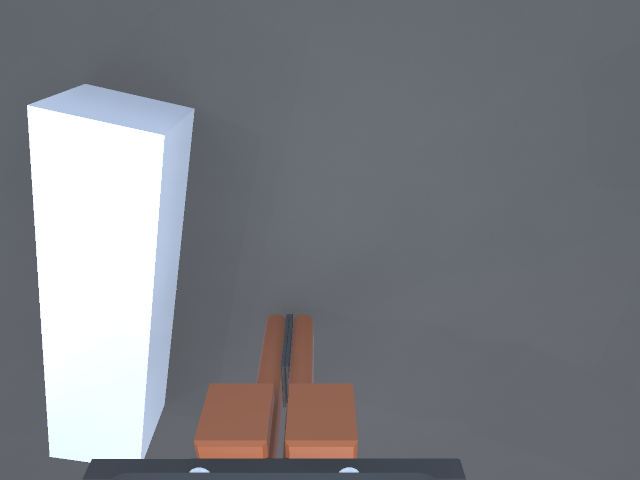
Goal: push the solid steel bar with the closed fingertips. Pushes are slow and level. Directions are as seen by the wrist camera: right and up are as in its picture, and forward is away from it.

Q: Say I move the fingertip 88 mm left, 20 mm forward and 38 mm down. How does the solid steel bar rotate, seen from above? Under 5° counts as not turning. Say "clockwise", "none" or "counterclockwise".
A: clockwise

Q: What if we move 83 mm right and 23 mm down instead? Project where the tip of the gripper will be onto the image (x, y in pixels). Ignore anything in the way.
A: [522, 397]
